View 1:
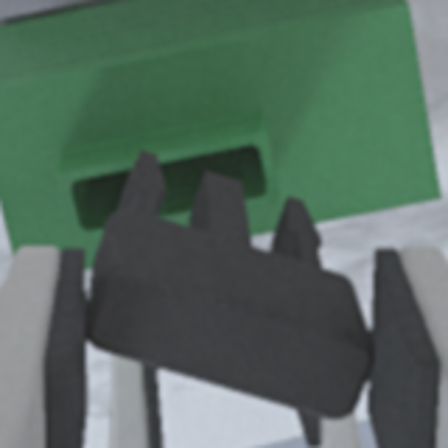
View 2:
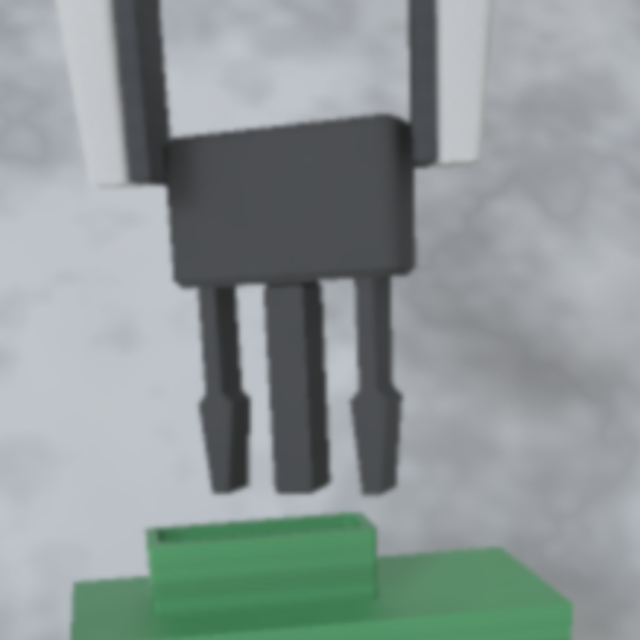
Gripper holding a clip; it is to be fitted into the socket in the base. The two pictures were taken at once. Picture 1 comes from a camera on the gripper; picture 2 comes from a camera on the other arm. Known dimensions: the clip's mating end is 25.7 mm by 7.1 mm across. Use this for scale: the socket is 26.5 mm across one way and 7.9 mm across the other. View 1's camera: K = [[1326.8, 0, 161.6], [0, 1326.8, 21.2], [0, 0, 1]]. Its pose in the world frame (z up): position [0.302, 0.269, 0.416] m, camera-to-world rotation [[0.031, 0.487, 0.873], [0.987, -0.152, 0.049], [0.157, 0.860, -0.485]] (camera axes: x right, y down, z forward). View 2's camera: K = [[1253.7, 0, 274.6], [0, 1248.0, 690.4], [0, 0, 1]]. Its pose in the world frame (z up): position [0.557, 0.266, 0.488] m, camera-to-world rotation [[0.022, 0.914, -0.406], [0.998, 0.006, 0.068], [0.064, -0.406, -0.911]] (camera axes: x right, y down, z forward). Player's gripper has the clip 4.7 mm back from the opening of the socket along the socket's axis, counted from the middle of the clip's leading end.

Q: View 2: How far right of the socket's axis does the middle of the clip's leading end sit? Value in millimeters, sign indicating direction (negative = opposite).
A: 6.0
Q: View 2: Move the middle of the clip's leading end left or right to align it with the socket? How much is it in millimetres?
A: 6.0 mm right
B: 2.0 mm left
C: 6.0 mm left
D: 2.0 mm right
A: C
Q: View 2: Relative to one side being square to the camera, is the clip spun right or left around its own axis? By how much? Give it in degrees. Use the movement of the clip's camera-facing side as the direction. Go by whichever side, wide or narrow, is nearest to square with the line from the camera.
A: 21.7 deg left
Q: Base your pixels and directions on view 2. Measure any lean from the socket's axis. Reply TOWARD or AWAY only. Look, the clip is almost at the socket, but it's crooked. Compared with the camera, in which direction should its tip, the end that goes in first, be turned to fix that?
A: AWAY
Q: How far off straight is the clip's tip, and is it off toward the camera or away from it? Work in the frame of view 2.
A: 3.1°, toward the camera
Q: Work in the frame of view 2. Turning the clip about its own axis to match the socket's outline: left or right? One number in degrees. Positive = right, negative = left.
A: 30.2
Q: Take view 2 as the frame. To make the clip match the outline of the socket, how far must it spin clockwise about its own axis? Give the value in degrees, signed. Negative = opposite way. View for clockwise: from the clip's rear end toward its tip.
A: -30.2
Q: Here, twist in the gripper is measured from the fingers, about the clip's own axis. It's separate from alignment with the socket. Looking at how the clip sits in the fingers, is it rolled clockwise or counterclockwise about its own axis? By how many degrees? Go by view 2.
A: 18.2 deg clockwise
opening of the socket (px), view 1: [169, 188]
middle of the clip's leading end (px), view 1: [214, 199]
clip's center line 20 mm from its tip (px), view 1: [221, 258]
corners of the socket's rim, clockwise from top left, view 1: [68, 181], [259, 142], [269, 195], [81, 233]
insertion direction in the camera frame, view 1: [-0.01, -0.27, 0.96]
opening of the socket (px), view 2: [258, 528]
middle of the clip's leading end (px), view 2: [303, 490]
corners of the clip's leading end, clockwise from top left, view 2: [210, 494], [233, 486], [397, 486], [380, 496]
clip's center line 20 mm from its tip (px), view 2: [295, 330]
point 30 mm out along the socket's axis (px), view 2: [246, 288]
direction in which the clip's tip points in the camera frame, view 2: [0.06, 0.95, 0.31]
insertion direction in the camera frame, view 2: [0.05, 0.93, 0.36]
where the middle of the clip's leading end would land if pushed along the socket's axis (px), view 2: [304, 526]
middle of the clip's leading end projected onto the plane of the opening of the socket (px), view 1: [213, 185]
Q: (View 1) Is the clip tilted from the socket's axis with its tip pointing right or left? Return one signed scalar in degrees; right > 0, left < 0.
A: 0.5
